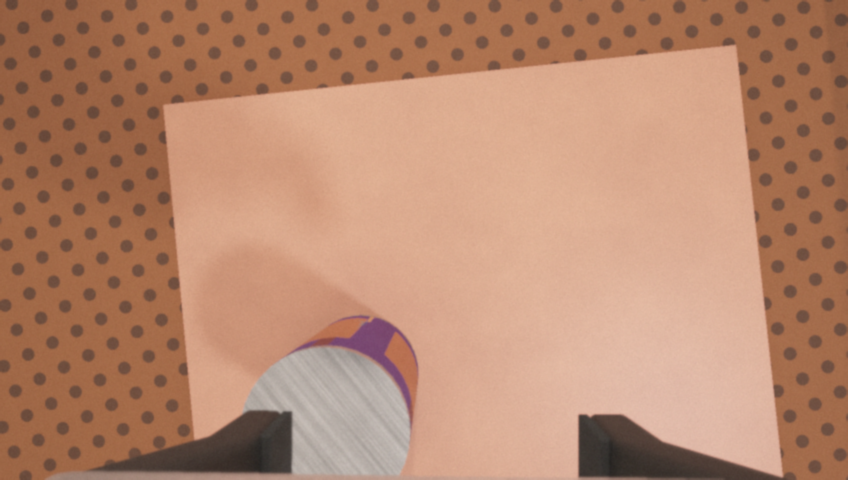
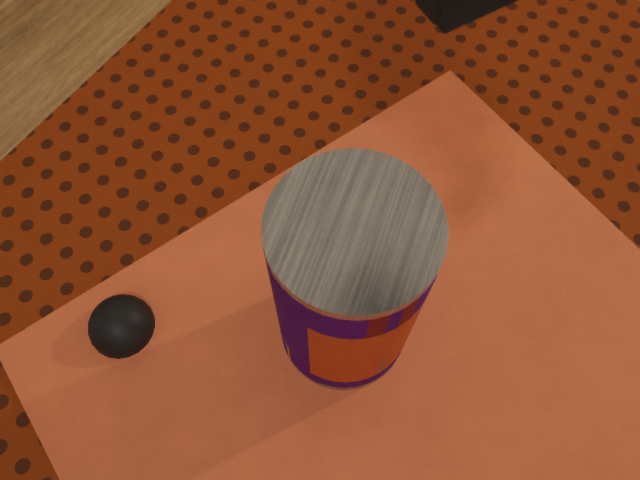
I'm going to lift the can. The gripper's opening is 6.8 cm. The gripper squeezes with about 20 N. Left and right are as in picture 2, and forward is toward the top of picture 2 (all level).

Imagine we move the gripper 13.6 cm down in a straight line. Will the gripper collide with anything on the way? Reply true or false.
true
